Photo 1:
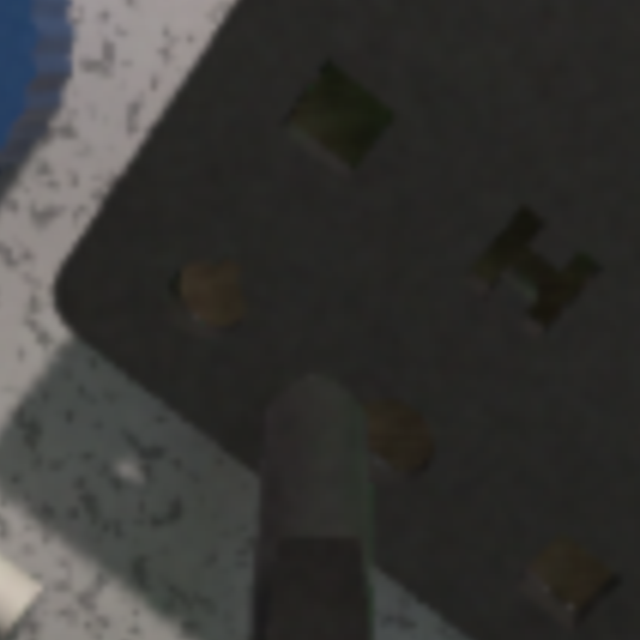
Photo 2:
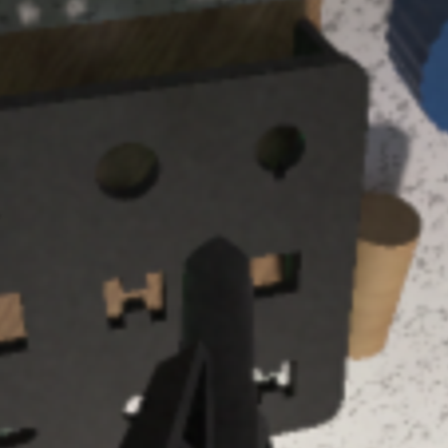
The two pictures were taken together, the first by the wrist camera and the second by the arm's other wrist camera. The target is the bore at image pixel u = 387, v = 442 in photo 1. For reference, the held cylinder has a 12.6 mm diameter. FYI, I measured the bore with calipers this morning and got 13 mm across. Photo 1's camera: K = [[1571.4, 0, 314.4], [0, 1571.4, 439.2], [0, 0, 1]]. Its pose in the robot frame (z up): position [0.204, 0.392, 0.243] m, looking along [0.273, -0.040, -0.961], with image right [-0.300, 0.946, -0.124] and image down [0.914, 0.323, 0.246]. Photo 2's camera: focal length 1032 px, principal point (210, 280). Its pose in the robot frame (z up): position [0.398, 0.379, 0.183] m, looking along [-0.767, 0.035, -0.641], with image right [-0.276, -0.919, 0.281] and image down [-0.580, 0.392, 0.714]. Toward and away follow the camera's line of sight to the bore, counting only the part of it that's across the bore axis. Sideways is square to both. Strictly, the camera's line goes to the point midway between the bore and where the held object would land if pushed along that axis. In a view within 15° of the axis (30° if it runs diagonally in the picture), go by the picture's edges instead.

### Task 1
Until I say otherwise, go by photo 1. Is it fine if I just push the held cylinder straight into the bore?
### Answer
Not yet. Tilt the held cylinder's back end 17° left and 4° towards the camera, pivoting on its tip. Shift the held cylinder 11.3 mm right and 10.3 mm away from the camera. Then push it straight in.
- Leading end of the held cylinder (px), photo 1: (316, 393)
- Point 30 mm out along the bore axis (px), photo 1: (336, 541)
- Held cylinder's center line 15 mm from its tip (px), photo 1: (315, 463)
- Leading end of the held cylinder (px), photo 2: (218, 248)
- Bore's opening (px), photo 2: (128, 172)
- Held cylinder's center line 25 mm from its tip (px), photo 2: (217, 329)
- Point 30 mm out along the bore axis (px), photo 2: (166, 255)
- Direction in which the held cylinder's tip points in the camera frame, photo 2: [0.01, -0.57, 0.82]
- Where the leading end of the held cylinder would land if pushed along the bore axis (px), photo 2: (191, 199)
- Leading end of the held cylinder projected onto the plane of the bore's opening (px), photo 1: (350, 341)
